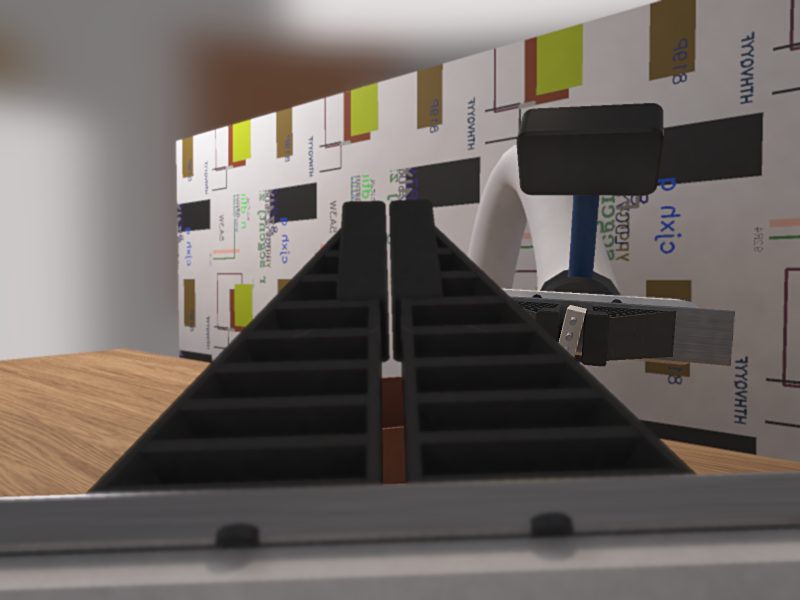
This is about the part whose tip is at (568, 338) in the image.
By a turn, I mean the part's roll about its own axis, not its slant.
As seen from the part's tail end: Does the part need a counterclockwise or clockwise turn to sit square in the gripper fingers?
clockwise
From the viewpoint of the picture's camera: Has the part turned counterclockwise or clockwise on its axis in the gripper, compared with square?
clockwise
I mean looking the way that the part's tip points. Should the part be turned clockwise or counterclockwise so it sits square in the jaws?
clockwise
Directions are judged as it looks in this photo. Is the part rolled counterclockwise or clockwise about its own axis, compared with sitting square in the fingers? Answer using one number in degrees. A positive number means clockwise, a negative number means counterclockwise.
10
